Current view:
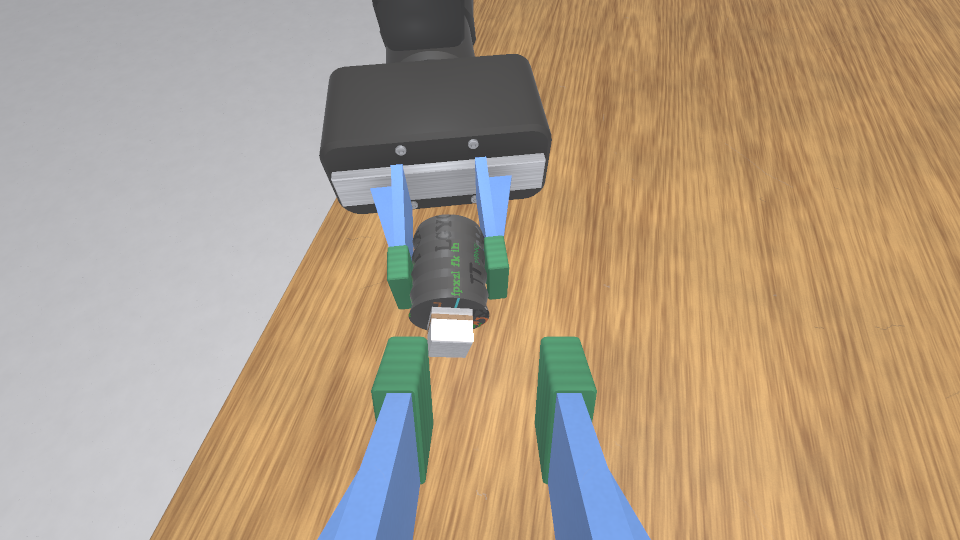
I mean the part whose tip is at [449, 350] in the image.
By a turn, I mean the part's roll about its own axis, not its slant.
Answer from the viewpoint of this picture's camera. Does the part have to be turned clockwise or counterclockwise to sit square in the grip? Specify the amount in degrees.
13 degrees counterclockwise
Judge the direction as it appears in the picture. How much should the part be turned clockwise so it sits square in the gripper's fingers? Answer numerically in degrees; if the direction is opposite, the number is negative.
-13
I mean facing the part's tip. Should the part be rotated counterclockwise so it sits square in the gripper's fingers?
Yes
